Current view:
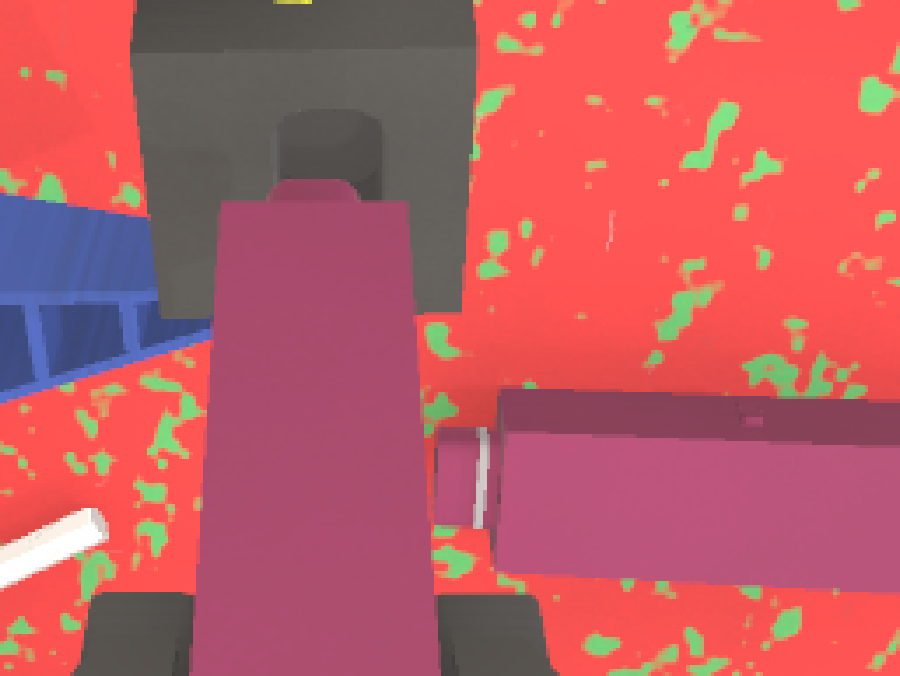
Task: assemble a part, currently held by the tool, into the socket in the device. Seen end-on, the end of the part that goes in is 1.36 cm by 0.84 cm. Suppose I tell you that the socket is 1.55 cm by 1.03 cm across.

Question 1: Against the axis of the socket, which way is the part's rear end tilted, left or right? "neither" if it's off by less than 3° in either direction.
neither
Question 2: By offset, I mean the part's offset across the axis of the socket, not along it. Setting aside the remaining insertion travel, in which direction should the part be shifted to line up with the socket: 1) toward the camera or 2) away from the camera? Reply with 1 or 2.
2
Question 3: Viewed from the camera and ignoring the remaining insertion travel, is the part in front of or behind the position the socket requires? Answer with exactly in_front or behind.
in_front
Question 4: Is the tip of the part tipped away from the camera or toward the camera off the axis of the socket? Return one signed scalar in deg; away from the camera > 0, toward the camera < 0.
0.0
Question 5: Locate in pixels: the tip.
(312, 234)
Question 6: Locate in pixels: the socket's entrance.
(329, 177)
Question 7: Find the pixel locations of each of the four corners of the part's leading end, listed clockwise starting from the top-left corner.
(268, 177), (358, 178), (354, 286), (269, 286)
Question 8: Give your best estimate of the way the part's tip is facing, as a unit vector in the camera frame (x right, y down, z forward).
[0.00, -0.74, 0.67]
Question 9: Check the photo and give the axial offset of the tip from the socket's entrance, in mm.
10 mm
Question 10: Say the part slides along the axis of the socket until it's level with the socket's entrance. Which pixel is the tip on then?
(312, 166)
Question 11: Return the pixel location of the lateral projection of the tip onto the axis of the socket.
(330, 245)
